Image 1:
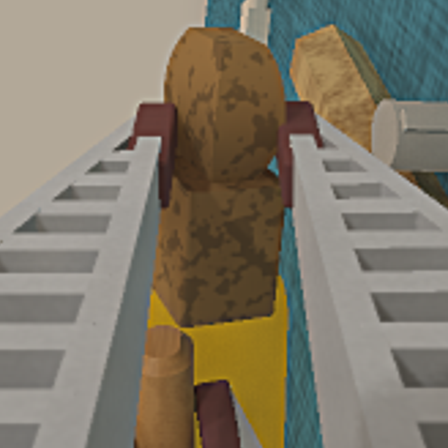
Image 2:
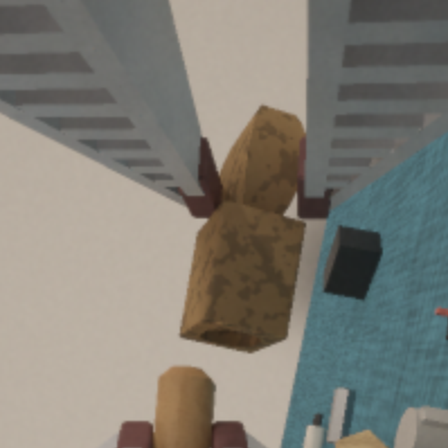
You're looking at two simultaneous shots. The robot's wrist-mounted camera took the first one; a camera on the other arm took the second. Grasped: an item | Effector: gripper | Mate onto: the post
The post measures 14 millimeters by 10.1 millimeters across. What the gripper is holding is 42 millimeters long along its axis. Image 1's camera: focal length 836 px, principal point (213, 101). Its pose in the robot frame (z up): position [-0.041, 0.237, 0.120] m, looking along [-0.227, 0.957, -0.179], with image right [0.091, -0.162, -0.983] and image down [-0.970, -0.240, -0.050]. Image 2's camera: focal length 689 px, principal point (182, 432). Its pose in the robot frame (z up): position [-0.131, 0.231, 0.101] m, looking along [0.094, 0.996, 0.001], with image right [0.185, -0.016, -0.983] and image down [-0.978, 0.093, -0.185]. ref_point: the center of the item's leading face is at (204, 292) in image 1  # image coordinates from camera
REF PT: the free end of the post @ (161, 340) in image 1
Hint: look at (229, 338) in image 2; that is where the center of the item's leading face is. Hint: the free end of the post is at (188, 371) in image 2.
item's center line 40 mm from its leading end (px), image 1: (226, 46)
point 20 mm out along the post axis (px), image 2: (197, 265)
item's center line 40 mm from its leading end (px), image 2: (264, 134)
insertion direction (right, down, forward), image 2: [-0.08, 0.99, -0.09]
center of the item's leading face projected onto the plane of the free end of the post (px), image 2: (227, 375)
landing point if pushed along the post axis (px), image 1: (205, 332)
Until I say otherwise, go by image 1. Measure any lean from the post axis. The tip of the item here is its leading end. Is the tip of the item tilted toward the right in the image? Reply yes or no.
no
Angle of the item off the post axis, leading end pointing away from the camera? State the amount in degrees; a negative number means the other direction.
1
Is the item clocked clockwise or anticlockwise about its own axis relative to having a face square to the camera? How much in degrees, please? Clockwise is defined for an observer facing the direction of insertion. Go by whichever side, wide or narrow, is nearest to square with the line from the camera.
anticlockwise, 24°
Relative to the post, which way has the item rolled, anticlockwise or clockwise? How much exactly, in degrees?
anticlockwise, 23°
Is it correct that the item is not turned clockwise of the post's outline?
Yes
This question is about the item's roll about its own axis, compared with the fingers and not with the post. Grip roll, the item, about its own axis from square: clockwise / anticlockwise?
anticlockwise
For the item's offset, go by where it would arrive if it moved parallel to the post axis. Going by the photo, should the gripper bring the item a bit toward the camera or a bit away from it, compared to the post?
A bit toward the camera, 2 mm.
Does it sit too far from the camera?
Yes.
